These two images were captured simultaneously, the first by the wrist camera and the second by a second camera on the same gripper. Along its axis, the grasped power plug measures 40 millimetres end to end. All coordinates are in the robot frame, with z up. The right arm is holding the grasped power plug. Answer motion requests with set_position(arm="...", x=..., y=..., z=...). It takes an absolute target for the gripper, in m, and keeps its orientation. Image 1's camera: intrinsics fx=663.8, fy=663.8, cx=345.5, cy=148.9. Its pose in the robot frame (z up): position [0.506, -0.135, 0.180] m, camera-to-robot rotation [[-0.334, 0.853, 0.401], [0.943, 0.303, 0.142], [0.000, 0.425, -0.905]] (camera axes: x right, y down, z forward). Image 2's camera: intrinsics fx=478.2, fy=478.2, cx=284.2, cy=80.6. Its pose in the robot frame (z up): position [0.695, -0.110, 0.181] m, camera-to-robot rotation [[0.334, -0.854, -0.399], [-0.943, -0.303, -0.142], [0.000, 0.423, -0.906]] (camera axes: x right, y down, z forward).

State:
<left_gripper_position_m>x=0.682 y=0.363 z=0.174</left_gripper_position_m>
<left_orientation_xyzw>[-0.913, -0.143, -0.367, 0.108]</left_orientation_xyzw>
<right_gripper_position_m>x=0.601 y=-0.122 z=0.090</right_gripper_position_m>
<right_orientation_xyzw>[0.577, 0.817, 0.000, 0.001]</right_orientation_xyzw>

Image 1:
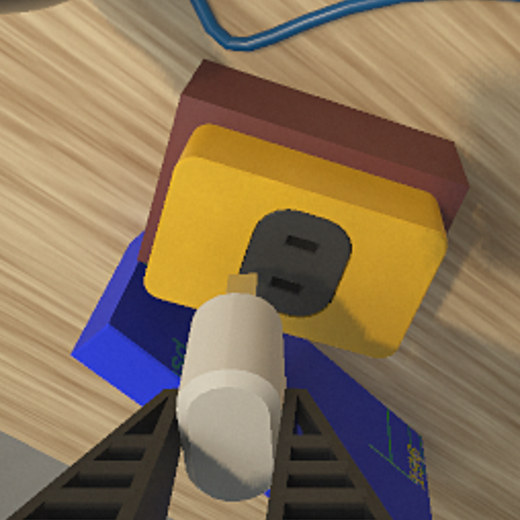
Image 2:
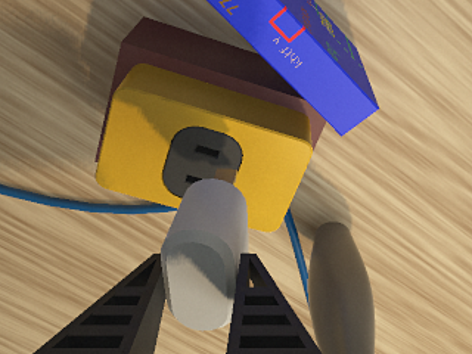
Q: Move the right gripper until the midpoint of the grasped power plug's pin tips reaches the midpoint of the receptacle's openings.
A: set_position(arm="right", x=0.597, y=-0.113, z=0.078)
